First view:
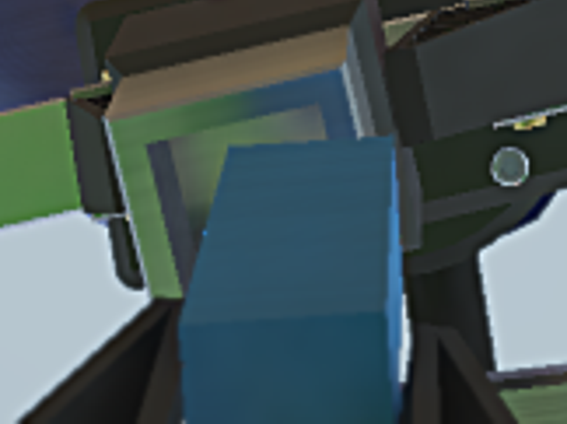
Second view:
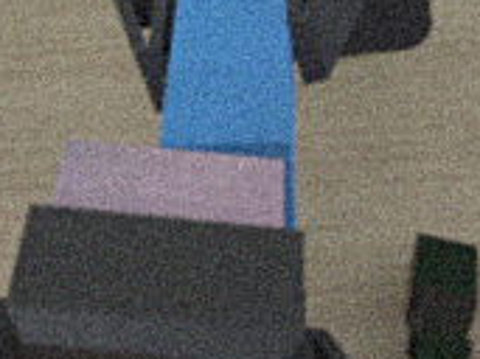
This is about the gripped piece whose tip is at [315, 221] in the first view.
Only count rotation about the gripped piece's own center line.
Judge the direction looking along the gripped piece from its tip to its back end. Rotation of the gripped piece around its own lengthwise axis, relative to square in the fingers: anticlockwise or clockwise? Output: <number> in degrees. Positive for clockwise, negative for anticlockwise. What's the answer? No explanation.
+11
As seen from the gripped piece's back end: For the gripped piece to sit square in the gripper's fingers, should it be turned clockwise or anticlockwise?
clockwise
